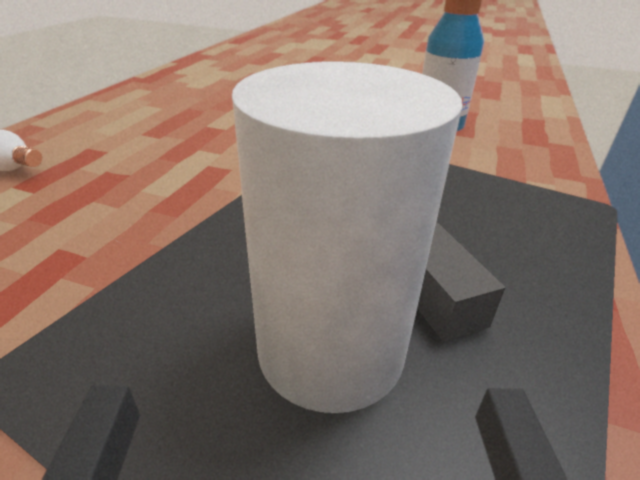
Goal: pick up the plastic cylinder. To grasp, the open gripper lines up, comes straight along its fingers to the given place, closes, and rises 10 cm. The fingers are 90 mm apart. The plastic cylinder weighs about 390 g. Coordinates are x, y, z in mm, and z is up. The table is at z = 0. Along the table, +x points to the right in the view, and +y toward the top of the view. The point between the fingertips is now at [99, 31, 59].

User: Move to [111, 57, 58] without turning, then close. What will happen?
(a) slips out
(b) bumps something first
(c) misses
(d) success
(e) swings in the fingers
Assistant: c

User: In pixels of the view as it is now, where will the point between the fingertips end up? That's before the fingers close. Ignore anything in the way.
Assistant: [348, 329]

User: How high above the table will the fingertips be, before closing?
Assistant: 58 mm

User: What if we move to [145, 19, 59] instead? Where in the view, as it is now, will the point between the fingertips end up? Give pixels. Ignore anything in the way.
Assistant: [500, 450]

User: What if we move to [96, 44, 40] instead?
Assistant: [299, 400]

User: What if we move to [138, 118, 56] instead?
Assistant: [404, 224]
